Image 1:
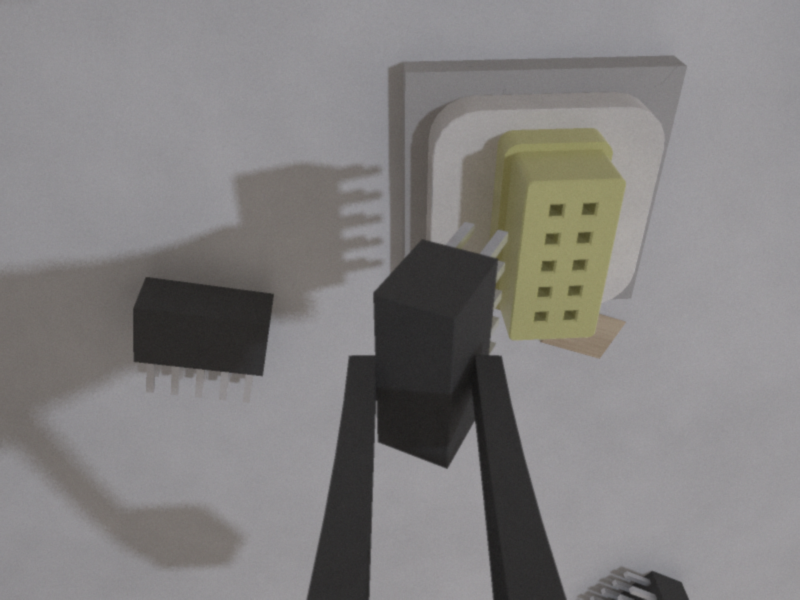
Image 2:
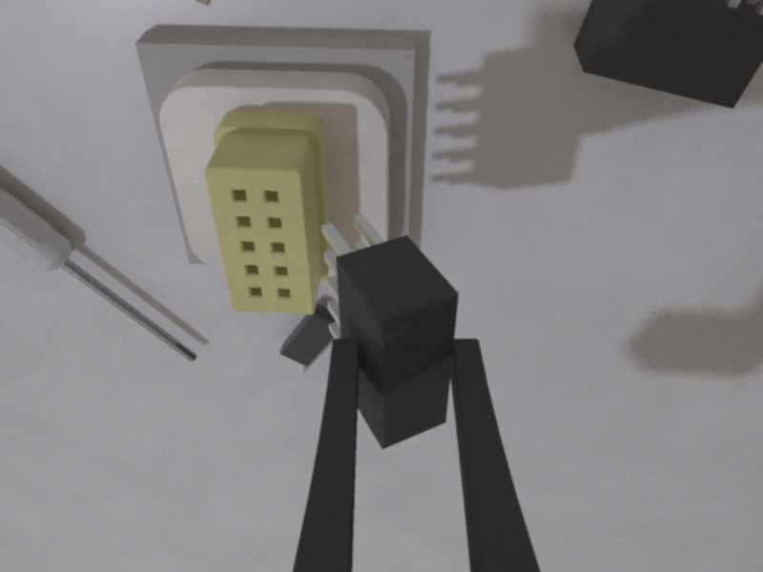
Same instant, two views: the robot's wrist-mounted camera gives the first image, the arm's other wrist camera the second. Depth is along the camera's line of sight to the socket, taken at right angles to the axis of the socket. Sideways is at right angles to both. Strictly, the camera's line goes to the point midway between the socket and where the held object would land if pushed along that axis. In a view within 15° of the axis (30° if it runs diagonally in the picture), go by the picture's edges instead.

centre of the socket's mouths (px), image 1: [563, 266]
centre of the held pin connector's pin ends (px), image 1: [481, 289]
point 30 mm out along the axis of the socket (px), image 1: [599, 342]
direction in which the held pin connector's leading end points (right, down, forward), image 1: [0.45, -0.53, 0.72]
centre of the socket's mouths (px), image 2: [263, 248]
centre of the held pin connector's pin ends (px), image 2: [344, 275]
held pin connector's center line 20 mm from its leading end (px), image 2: [380, 325]
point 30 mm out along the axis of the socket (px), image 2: [236, 328]
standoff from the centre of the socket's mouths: 9 mm
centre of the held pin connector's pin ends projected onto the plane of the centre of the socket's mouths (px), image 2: [348, 253]
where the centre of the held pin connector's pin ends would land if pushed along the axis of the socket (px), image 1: [475, 268]

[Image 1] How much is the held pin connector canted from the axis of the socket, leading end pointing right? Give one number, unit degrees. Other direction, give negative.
28

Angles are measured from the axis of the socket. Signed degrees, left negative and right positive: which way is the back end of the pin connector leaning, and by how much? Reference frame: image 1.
-28°

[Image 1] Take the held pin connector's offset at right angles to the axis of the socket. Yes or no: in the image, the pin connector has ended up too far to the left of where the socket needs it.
Yes

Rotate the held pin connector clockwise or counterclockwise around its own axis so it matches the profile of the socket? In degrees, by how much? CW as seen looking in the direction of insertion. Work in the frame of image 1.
0°

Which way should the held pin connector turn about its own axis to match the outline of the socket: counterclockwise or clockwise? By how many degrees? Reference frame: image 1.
0°

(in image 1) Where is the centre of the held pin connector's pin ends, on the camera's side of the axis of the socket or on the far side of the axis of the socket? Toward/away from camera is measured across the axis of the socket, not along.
camera's side
